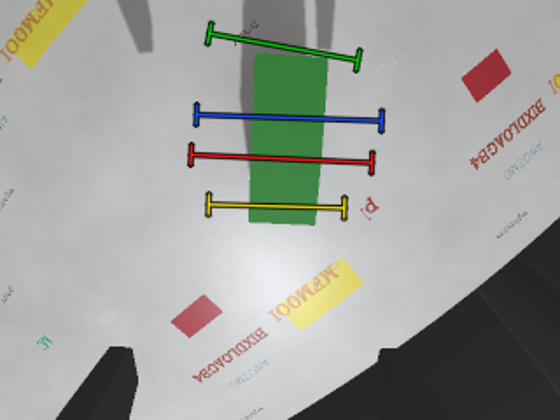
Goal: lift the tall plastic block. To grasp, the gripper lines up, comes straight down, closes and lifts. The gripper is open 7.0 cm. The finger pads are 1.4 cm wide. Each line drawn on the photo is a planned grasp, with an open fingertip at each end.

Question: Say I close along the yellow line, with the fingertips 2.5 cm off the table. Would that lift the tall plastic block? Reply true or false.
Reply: true
